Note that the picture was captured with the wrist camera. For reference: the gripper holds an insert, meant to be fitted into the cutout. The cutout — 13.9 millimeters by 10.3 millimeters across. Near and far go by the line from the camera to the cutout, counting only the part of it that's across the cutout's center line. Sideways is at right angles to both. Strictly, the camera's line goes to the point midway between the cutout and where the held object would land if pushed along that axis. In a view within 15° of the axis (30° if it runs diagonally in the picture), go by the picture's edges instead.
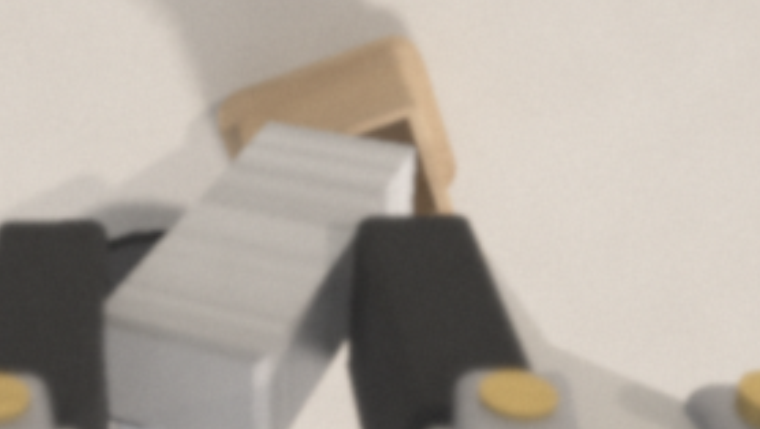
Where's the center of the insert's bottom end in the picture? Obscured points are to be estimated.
(341, 179)

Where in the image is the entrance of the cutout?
(350, 189)

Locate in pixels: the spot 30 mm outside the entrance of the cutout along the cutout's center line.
(404, 364)

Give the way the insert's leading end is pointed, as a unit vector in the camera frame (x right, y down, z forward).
[0.48, -0.52, 0.71]

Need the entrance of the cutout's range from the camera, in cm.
13.3 cm

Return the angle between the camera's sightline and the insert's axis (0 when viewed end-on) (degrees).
35°

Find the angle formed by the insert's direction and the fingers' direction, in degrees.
27°

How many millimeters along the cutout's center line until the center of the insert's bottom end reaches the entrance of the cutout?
4.2 mm

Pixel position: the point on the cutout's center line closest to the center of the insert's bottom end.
(357, 209)

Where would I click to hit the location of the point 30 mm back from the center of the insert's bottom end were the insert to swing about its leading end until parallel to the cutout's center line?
(395, 360)

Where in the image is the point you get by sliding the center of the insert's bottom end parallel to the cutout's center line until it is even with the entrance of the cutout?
(335, 159)

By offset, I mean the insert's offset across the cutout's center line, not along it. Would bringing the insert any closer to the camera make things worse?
Yes

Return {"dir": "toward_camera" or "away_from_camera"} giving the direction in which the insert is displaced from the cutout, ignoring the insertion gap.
{"dir": "toward_camera"}

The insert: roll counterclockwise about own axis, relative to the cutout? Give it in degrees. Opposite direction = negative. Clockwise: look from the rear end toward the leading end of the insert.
-19

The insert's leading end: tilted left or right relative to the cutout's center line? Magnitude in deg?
right, 27°

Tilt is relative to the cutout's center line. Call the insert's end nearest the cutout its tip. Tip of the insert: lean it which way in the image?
Left

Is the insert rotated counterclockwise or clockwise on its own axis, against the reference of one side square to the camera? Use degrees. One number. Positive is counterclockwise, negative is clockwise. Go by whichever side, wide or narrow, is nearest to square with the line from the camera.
30

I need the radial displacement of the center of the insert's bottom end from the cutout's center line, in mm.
3.5 mm
